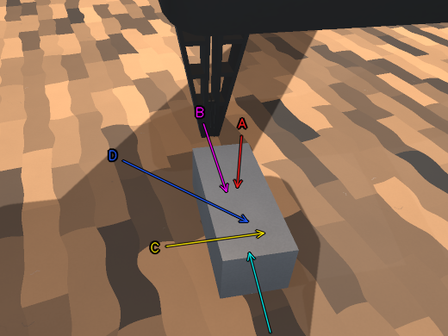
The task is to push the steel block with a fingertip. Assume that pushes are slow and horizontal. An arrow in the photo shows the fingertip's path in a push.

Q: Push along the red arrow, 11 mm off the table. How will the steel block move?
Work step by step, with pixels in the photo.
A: The push goes from [241, 136] to [237, 187].
In the photo, it goes mostly down.
The center of mass is at [235, 211].
The push's line passes through the center of mass.
Pushing down, through the center of mass, slides it with almost no turn.
Answer: It slides along with almost no turn.
